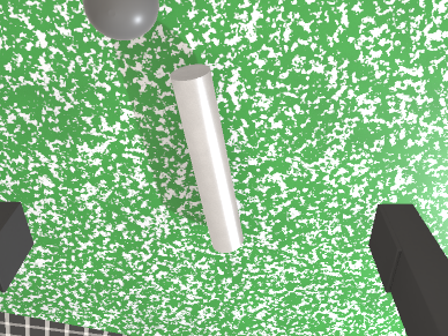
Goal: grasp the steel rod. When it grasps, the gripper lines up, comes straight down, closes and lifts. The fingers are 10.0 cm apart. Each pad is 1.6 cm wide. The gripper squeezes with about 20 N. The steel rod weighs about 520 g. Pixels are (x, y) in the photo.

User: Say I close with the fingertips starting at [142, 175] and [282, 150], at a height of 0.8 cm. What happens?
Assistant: It's held firmly, and lifts cleanly.
